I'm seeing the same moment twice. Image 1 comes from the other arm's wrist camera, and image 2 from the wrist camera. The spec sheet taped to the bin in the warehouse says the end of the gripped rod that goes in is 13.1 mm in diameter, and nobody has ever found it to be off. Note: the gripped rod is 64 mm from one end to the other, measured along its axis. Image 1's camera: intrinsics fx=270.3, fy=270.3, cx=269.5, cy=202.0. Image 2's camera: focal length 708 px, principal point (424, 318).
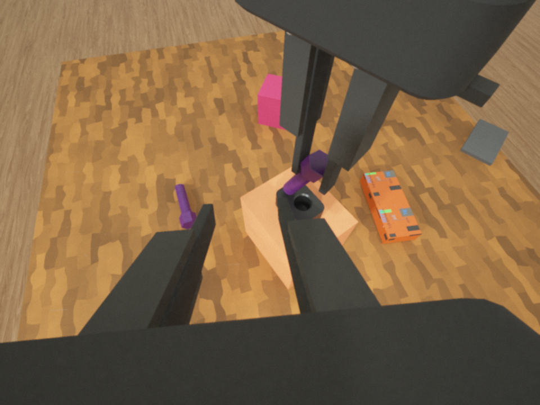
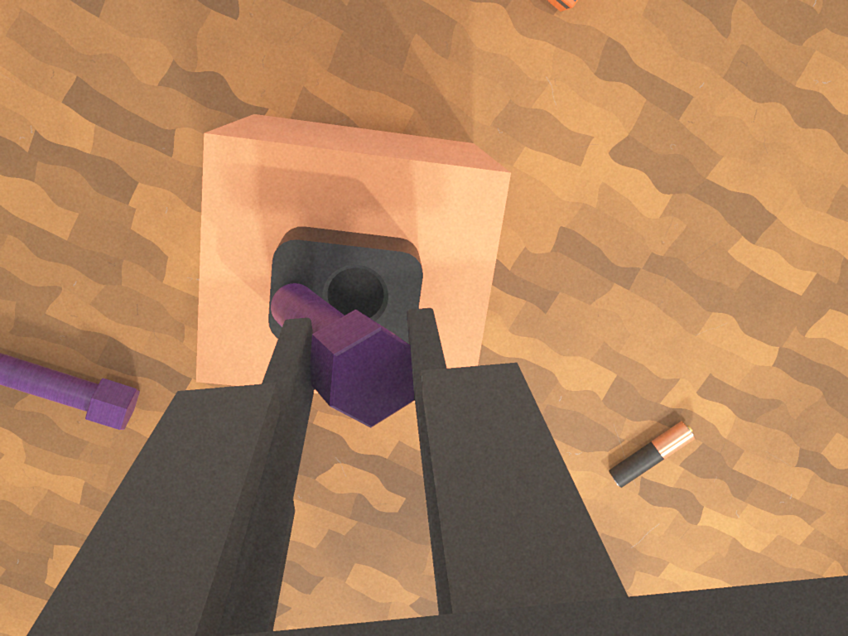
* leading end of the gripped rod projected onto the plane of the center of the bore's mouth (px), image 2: (295, 300)
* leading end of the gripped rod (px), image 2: (293, 305)
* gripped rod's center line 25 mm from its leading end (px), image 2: (319, 329)
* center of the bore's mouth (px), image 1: (302, 202)

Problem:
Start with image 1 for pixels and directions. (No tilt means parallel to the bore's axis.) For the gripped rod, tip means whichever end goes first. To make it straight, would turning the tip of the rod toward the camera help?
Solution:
Yes

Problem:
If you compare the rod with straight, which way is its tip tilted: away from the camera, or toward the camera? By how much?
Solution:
Away from the camera, 10 degrees
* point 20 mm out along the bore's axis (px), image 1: (305, 191)
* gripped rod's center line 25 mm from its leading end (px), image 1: (300, 179)
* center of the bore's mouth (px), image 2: (355, 296)
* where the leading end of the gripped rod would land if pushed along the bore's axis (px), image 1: (289, 191)

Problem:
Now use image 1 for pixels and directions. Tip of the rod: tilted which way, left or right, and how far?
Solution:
20° to the left

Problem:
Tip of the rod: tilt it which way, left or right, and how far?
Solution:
20° to the right
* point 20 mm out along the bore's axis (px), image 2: (353, 319)
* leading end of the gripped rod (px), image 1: (289, 188)
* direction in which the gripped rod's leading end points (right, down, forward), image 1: [-0.31, 0.25, 0.92]

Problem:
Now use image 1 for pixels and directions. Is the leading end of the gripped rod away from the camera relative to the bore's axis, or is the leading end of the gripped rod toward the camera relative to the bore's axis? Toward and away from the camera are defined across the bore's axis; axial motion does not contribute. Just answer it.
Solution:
away

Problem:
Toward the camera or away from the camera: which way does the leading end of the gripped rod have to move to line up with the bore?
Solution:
toward
